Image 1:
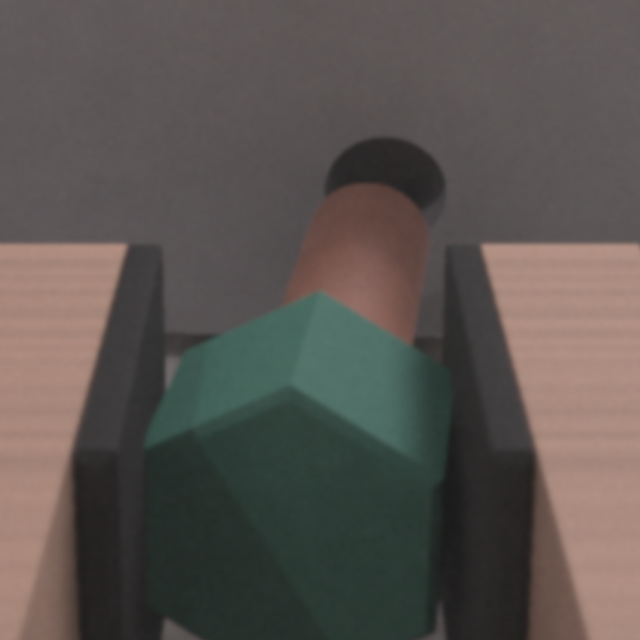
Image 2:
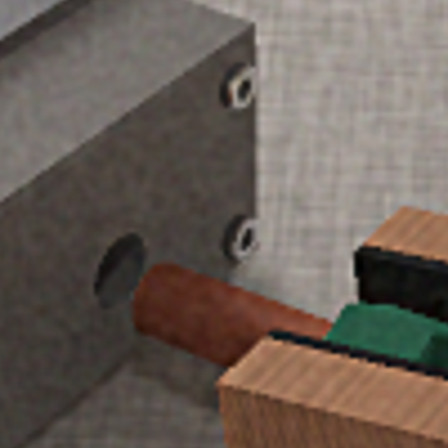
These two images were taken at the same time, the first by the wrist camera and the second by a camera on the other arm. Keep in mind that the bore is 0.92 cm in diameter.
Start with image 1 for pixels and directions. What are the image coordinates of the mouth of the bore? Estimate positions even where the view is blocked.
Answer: [385, 191]

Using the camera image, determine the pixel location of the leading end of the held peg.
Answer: [369, 240]

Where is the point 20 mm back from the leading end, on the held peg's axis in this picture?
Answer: [334, 368]

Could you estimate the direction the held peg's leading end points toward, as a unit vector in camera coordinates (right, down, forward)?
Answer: [0.14, -0.30, 0.94]

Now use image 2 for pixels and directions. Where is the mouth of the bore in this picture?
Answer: [120, 271]

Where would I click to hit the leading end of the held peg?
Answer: [158, 299]

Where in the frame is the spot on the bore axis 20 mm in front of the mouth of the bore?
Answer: [262, 334]

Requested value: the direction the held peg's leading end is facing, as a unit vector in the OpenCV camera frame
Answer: [-0.76, -0.19, 0.62]

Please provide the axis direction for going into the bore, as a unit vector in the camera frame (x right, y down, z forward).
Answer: [-0.81, -0.28, 0.51]

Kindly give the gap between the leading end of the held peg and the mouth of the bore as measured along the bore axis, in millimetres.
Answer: 6.3

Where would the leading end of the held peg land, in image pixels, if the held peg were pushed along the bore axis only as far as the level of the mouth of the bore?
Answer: [114, 279]

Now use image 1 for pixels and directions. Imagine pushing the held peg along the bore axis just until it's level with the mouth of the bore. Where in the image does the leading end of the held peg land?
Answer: [371, 198]

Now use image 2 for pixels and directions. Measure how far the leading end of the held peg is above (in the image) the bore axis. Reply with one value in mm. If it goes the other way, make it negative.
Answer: -1.1

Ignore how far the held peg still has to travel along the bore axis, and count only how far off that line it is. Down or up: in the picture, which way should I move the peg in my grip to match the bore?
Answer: up

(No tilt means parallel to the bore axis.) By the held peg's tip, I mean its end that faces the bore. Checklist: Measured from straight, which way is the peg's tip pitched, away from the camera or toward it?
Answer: The tip is pitched 8° away from the camera.

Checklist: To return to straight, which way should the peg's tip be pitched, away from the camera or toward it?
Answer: The tip should be pitched 8° toward the camera.
